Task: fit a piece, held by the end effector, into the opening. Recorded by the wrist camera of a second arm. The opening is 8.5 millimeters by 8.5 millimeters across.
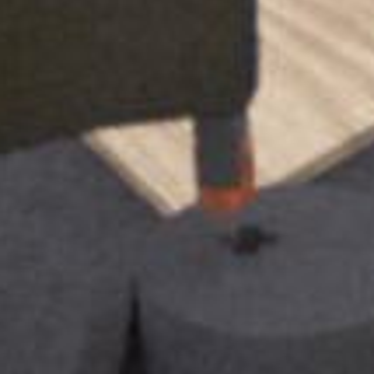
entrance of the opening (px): (247, 239)
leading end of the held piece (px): (226, 197)
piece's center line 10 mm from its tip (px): (222, 136)
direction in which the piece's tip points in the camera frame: [-0.03, 0.72, 0.69]
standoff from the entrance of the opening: 6.5 mm
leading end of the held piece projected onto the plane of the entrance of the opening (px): (228, 240)
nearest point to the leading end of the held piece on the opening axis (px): (245, 197)
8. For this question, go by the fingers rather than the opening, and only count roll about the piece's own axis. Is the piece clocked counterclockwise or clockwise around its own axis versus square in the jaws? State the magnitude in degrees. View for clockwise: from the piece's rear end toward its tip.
Unclear from this view: probably between 44° clockwise and 15° clockwise. I'd look again from closer, or from another side.
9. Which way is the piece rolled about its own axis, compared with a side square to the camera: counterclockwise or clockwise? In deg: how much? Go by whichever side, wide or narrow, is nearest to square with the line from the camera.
Can't tell exactly from this view: somewhere between 19° clockwise and 10° counterclockwise. A closer look or another angle would help.
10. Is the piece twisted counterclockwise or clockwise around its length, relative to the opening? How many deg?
Can't tell exactly from this view: somewhere between 22° clockwise and 8° counterclockwise. A closer look or another angle would help.
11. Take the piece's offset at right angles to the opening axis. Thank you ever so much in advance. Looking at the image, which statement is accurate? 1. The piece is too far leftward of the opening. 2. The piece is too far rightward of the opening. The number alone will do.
1
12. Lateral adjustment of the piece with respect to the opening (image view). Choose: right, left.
Right
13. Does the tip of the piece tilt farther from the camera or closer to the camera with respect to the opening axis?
farther
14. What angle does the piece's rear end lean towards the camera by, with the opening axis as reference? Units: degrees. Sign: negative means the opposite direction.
12
